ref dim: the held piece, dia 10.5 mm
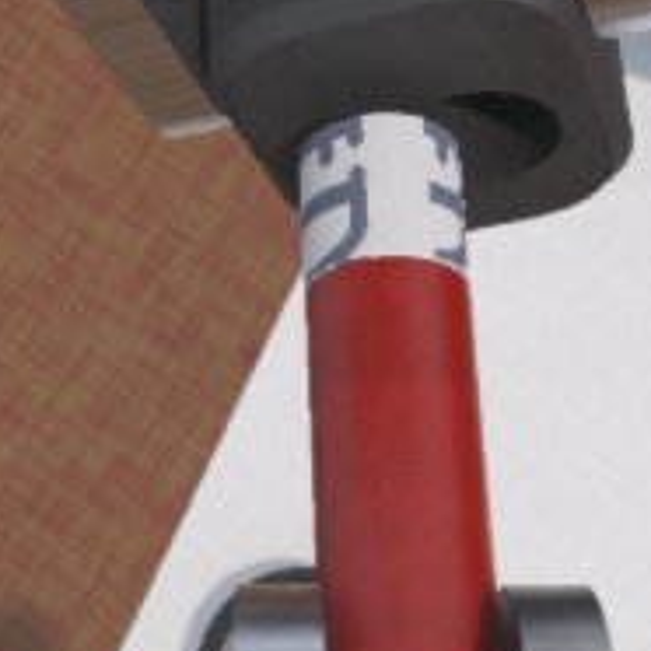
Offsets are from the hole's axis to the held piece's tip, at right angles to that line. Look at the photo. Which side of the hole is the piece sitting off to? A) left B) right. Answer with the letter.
A
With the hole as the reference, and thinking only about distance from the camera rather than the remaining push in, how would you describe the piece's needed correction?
Further from the camera
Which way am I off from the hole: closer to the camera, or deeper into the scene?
Closer to the camera.
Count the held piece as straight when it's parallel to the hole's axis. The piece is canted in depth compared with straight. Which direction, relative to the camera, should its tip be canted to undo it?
Away from the camera
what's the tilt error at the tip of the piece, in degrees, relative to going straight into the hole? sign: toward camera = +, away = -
+3°
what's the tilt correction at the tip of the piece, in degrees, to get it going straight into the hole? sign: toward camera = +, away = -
-3°
